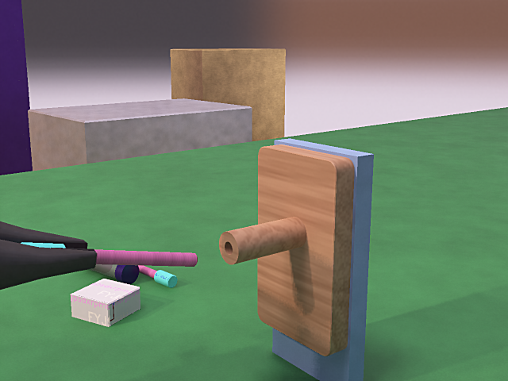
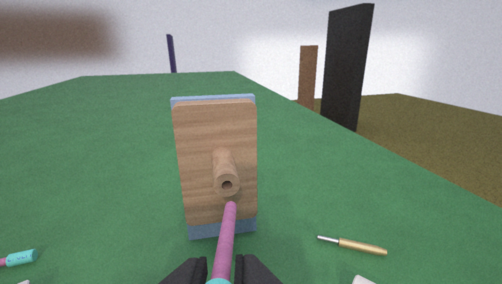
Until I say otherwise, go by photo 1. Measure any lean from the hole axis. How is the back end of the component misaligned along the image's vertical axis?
Tilted up
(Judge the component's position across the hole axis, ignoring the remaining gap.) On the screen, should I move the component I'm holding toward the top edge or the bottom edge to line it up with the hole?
top
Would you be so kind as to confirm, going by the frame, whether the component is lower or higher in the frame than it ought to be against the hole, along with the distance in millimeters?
Lower, 1.6 mm
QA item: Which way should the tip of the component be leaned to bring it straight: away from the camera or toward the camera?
The tip should be leaned 4° away from the camera.
